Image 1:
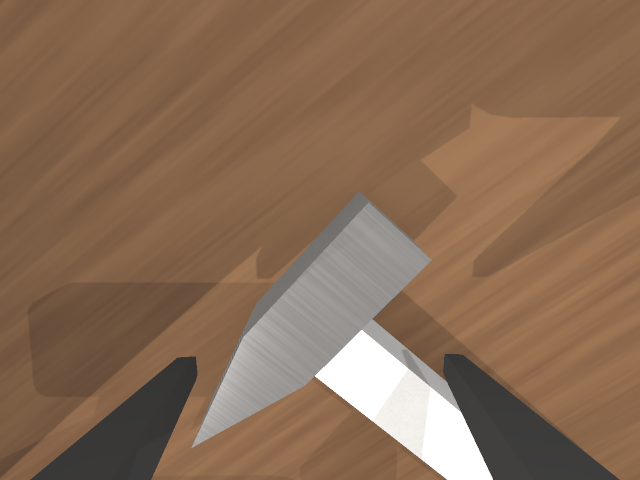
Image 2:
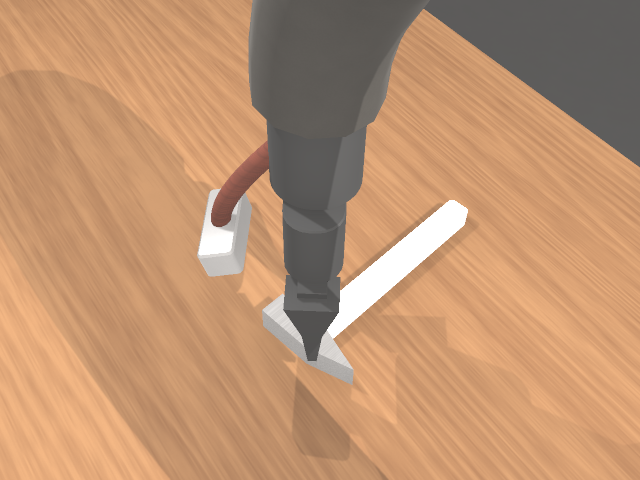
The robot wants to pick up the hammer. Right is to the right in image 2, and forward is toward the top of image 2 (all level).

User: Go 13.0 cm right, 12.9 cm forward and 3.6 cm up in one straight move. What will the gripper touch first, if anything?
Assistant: Nothing
